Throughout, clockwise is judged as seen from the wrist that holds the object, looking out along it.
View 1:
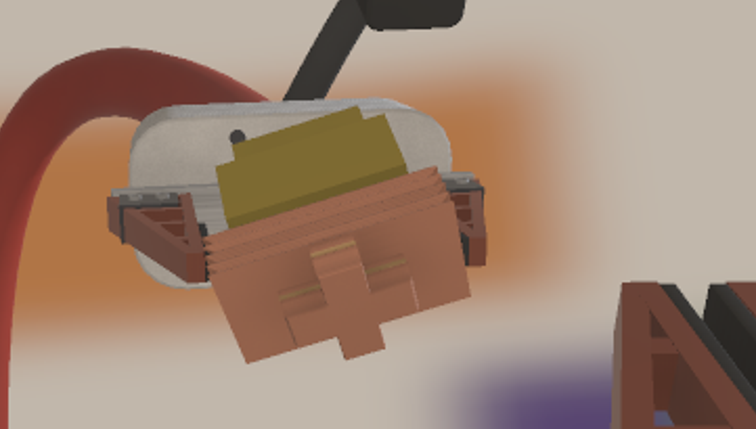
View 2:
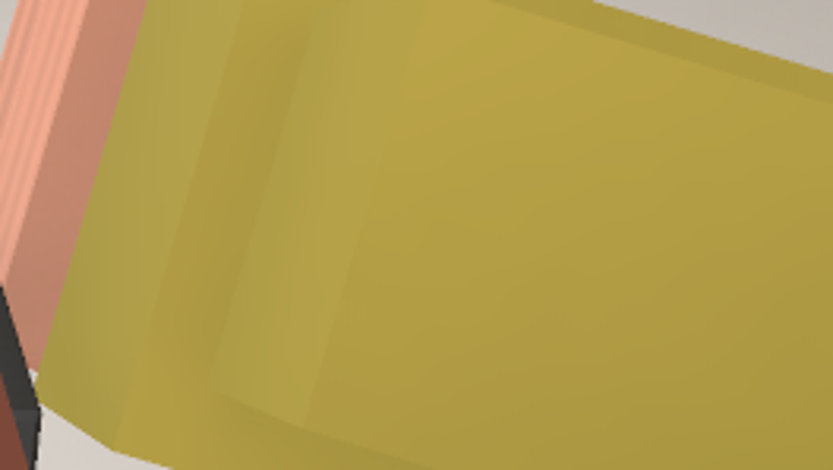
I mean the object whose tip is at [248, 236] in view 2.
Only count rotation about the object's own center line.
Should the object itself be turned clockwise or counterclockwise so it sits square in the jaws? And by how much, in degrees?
17° counterclockwise
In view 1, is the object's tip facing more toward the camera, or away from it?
toward
